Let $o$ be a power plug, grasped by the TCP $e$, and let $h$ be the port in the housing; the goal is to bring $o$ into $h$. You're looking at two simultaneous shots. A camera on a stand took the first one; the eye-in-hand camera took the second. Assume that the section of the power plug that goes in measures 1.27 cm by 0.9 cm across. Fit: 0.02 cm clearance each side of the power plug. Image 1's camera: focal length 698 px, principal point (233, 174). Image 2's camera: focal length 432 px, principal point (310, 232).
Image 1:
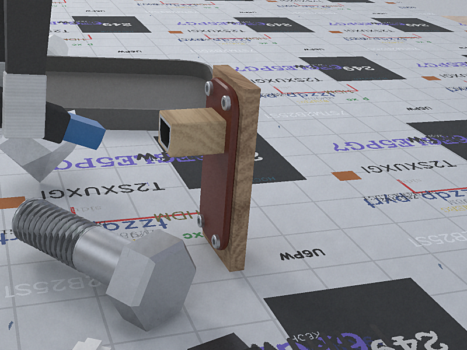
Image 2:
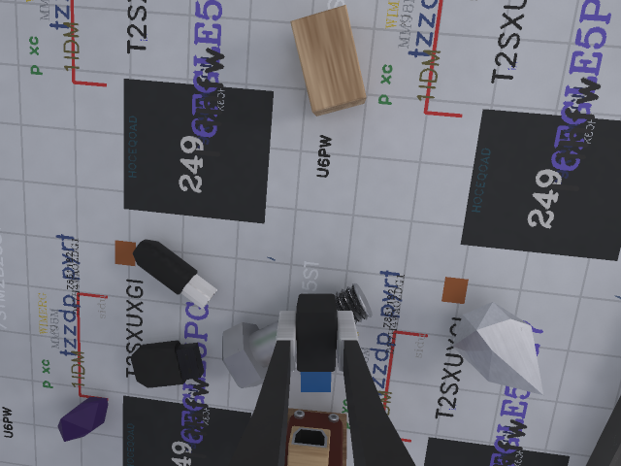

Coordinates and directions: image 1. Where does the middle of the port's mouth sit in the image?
(164, 133)
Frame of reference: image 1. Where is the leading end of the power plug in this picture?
(97, 136)
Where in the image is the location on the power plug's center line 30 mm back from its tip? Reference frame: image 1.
(21, 112)
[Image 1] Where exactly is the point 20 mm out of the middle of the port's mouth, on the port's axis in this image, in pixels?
(115, 136)
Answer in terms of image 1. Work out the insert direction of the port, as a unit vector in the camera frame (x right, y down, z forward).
[0.93, -0.08, 0.37]
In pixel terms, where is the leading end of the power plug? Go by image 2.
(315, 383)
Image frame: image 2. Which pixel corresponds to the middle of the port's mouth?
(310, 437)
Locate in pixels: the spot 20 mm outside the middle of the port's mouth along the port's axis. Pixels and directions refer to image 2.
(312, 396)
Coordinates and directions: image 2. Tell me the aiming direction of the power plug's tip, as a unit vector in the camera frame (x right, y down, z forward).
[0.00, 0.84, 0.55]
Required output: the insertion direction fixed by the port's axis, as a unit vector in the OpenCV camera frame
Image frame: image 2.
[-0.06, 0.98, 0.20]
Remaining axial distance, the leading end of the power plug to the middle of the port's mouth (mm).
27 mm
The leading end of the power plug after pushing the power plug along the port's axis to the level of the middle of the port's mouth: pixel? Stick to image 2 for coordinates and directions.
(312, 437)
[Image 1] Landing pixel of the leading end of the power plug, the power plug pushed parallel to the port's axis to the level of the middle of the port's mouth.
(164, 132)
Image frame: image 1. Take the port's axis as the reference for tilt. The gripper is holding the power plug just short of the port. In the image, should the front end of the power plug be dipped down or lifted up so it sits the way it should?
up
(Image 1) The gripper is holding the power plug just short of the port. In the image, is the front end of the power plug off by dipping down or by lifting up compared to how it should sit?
down
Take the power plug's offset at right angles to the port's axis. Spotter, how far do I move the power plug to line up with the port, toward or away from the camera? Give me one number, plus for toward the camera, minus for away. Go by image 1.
+1 mm
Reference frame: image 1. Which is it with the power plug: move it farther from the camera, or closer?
Move it closer to the camera, 1 mm.
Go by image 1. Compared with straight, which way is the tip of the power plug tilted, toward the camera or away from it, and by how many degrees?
Away from the camera, 9°
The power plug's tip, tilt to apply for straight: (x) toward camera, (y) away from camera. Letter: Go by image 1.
x
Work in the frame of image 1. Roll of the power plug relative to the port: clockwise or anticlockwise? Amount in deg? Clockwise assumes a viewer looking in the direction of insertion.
Anticlockwise, 6°
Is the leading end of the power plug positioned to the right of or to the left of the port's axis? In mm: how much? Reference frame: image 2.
Right, 1 mm
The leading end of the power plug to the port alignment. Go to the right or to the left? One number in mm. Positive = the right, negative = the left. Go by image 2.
-1
